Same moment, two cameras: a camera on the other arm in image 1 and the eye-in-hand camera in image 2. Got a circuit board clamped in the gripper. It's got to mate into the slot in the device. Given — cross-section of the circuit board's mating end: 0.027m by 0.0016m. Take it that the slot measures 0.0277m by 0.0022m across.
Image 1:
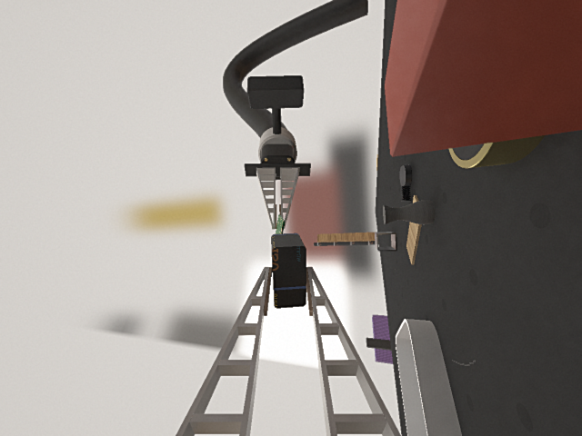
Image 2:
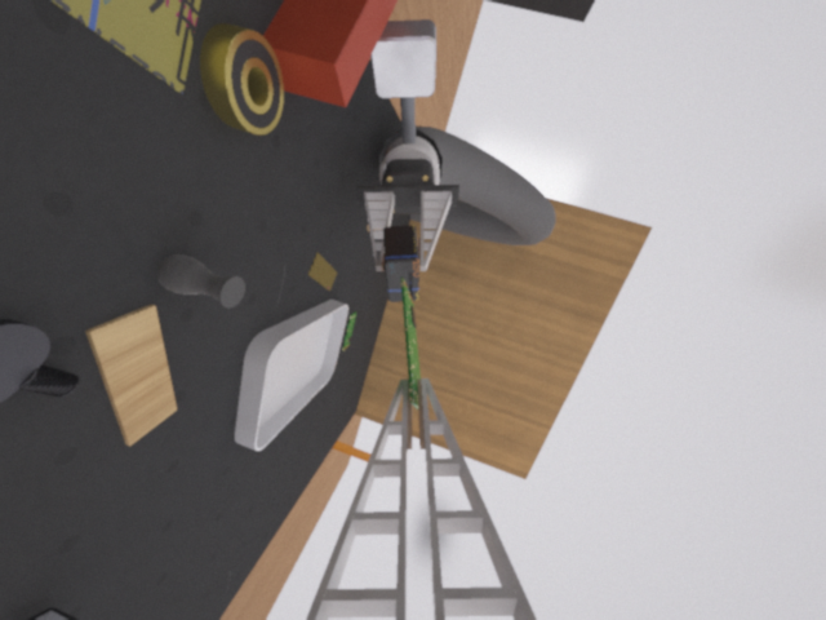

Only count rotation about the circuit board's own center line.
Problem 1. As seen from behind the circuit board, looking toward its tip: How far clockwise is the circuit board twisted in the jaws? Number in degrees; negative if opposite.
-11
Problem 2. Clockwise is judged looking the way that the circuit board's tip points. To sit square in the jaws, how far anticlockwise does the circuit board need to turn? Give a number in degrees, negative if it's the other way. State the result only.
-11
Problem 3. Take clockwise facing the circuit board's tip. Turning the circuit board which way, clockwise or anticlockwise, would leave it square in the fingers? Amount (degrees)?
11° anticlockwise
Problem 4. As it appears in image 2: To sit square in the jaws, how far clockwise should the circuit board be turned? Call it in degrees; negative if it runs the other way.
11
